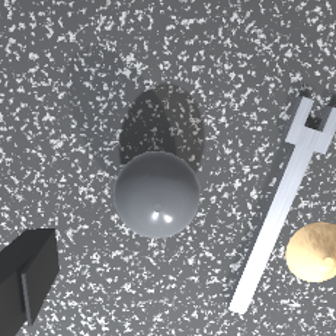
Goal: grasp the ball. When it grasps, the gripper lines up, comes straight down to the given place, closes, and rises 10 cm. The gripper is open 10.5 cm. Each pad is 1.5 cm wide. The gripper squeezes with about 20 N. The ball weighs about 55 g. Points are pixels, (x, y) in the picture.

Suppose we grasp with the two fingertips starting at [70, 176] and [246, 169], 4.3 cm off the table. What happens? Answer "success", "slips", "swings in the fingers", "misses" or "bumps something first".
slips
